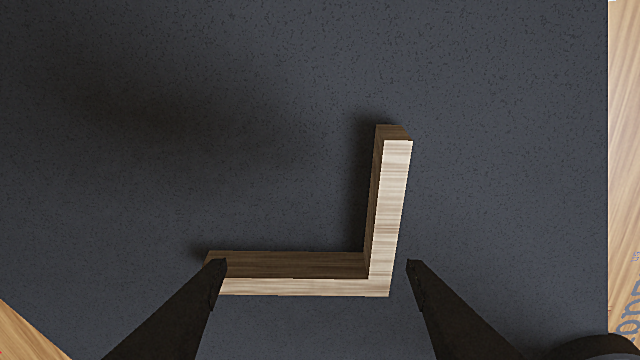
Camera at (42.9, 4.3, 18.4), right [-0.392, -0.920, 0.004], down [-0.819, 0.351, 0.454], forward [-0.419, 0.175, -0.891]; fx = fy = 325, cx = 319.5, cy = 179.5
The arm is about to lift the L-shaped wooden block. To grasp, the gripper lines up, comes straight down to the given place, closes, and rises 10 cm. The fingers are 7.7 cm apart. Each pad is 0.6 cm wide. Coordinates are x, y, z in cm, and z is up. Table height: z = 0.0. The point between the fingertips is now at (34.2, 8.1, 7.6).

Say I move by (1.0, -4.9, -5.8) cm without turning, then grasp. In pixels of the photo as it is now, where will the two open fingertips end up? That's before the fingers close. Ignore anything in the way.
(322, 151) and (462, 152)

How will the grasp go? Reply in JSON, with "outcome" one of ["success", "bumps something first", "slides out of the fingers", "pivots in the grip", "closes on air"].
{"outcome": "success"}
